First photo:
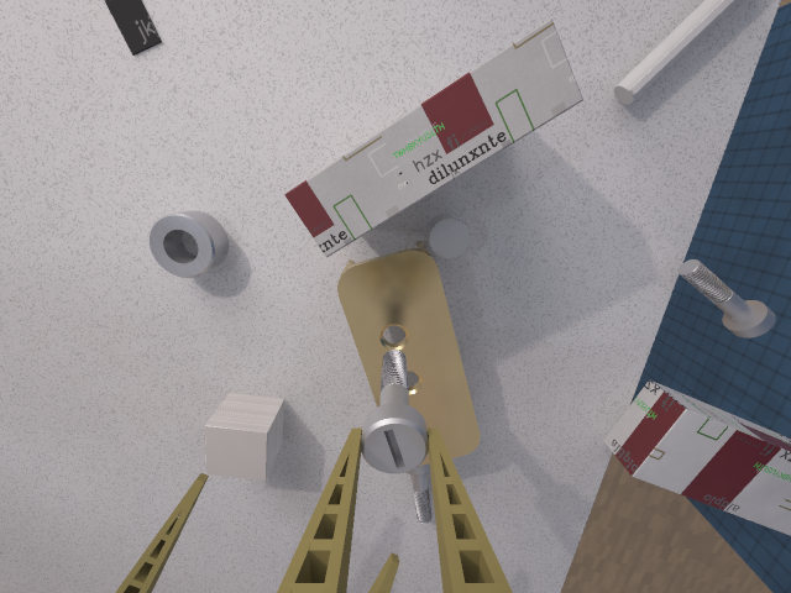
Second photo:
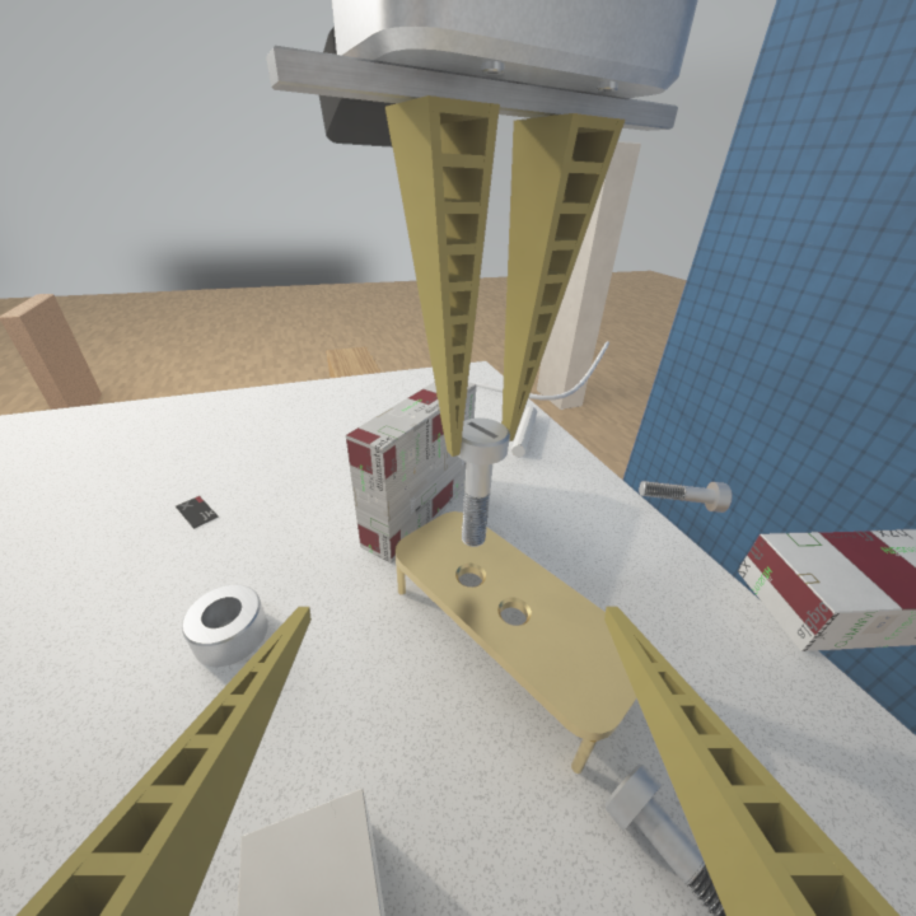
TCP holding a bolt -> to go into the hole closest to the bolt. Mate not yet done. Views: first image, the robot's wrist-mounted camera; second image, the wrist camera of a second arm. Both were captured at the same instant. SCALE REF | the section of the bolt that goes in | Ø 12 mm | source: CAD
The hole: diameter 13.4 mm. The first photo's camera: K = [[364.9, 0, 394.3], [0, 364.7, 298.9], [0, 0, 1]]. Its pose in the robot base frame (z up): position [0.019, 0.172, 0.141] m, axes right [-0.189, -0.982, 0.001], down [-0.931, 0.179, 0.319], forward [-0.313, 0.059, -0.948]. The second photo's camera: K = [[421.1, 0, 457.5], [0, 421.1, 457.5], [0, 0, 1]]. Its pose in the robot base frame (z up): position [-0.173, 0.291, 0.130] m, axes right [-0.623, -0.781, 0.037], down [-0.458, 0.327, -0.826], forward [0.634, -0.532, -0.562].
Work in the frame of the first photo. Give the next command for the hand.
It's lined up and straight, so slide it straight in.
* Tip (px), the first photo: (394, 359)
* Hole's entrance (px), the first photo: (394, 337)
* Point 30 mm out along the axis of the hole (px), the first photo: (394, 363)
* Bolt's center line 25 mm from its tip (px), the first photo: (394, 387)
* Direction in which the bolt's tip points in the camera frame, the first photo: [0.00, -0.32, 0.95]
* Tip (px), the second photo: (473, 538)
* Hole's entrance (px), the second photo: (470, 574)
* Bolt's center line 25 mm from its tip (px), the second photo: (476, 499)
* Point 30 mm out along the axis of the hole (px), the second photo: (474, 533)
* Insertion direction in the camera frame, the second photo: [-0.04, 0.83, 0.56]
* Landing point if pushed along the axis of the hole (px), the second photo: (470, 574)
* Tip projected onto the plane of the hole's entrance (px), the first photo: (394, 337)
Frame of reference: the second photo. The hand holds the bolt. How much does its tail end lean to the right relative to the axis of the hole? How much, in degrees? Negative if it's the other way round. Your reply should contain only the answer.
0
